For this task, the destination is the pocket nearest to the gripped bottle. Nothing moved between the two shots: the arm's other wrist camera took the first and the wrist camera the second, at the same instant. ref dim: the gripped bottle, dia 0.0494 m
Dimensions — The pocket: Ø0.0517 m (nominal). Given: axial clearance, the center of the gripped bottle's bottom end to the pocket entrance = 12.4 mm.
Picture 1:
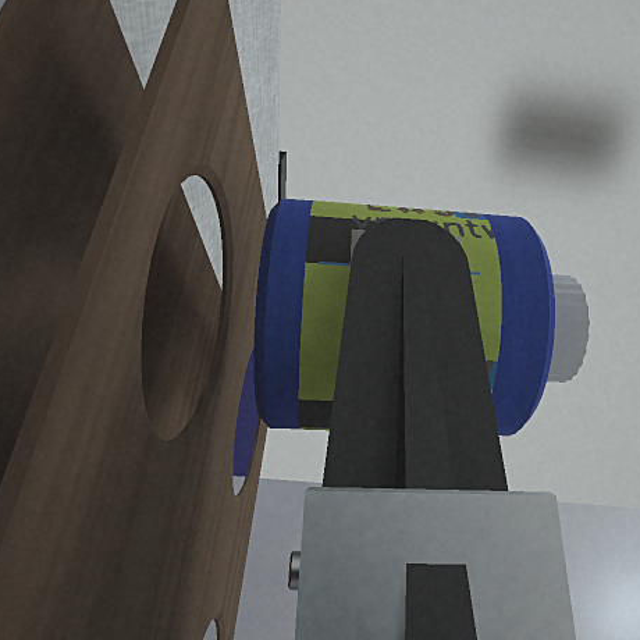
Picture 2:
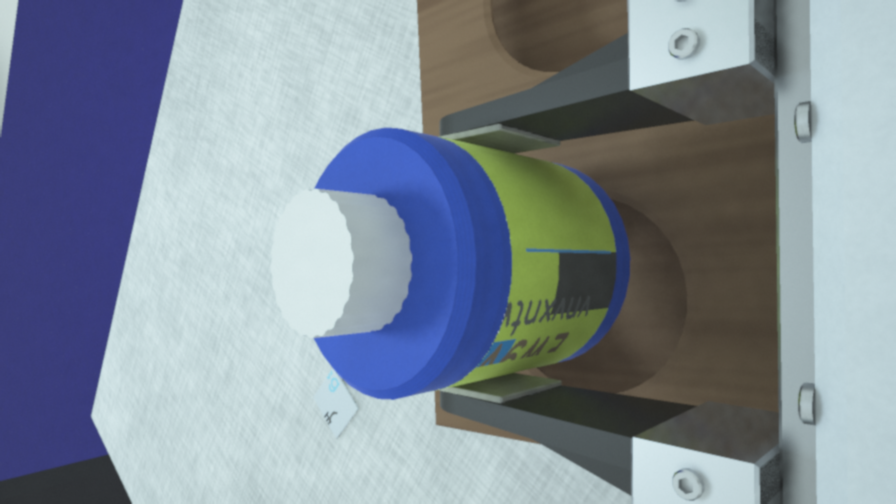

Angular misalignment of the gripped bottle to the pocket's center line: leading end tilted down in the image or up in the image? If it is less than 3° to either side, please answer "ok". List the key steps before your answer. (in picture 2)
Leading end at (541, 262)
50 mm back along its center line: (388, 263)
If it were straight, that would be at (398, 267)
The difference has a component of 5.6 px up in the image
At about 5.37 px/mm, that's 5.6 / 5.37 = 1.0 mm
Its tail end leans asin(1.0 / 50) = 1° that way, so its leading end points down in the image
=> ok
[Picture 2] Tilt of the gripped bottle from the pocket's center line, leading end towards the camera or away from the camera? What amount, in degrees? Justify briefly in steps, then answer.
Leading end at (541, 262)
50 mm back along its center line: (388, 263)
If it were straight, that would be at (398, 267)
The difference has a component of 10.6 px away from the camera
At about 3.76 px/mm, that's 10.6 / 3.76 = 2.8 mm
Its tail end leans asin(2.8 / 50) = 3° that way, so its leading end points towards the camera
=> towards, 3°
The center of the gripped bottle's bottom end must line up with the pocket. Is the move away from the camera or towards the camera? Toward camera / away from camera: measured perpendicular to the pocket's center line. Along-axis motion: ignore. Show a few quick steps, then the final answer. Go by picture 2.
Picture 2: leading end at (541, 262), pocket at (584, 295)
Picture 1: leading end at (269, 312), pocket at (198, 308)
Let g be the gap along the axis, d the offset away from picture 2's camera, and s the offset downward in picture 2
s ≈ -9.2 mm
In picture 2 it looks 9.1 mm out along the axis: 0.46 g + 0.89 d + 0.06 s = 9.1
In picture 1 it looks 14.7 mm out along the axis: 0.96 g + 0.1 d - 0.25 s = 14.7
Solving: g = 12.5 mm, d = 4.4 mm
=> towards
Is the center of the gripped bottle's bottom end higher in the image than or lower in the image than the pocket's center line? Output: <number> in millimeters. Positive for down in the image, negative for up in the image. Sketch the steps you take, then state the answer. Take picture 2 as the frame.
Leading end at (541, 262), pocket at (584, 295)
Gap along the axis ≈ 12.4 mm
Pushed straight in, it lands at (565, 261)
Its miss has a component of 35.1 px up in the image
Scale that way ≈ 3.79 px/mm
Offset = 35.1 / 3.79 = 9.3 mm
=> -9.3
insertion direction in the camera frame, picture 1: [-0.99, -0.10, -0.07]
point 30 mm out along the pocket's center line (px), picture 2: (520, 303)
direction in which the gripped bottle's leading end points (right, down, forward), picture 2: [0.69, 0.01, 0.72]
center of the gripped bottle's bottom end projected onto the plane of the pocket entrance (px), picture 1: (212, 306)
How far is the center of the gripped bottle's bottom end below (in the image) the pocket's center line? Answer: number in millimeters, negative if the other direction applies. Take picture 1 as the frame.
-0.7
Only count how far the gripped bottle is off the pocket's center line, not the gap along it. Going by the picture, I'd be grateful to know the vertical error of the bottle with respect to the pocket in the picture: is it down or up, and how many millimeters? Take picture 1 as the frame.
Up, 0.7 mm
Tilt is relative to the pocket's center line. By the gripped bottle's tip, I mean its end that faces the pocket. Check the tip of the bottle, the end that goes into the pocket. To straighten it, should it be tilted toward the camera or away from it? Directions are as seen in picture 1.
Away from it
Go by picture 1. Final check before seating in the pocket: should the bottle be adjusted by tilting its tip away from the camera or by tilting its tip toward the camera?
It should be adjusted by tilting its tip 2° away from the camera.
